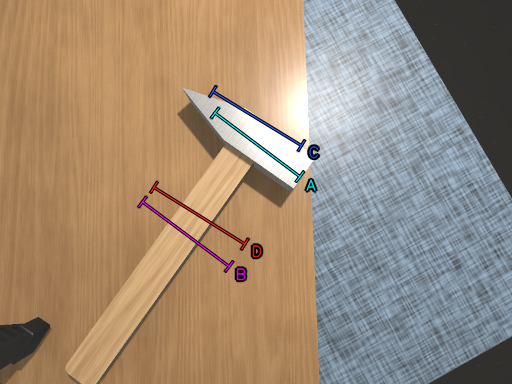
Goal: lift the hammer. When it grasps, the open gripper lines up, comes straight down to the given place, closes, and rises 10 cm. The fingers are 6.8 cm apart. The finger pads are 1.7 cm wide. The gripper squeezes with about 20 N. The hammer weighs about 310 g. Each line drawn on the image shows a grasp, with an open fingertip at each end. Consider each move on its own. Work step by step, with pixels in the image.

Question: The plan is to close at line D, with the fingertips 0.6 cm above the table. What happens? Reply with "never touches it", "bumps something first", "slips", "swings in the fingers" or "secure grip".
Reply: Open fingertips: (153, 187) and (244, 244)
Way in: clear.
The fingers overlap it by 1.1 cm from their tips.
Width at the pads: 2.0 cm
Once gripped, the pads press on it head-on.
Weight: about 310 g
Center of mass: (245, 155), 4.8 cm horizontally from the middle of where it's gripped
The pads can hold that.
Answer: secure grip

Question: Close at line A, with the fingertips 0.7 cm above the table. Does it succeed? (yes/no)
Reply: Open fingertips: (215, 112) and (299, 176)
Way in: a finger hits the hammer at (199, 93).
Answer: no

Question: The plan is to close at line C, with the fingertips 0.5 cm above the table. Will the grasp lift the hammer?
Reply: Open fingertips: (212, 91) and (301, 145)
Way in: a finger hits the hammer at (315, 156).
Answer: No.
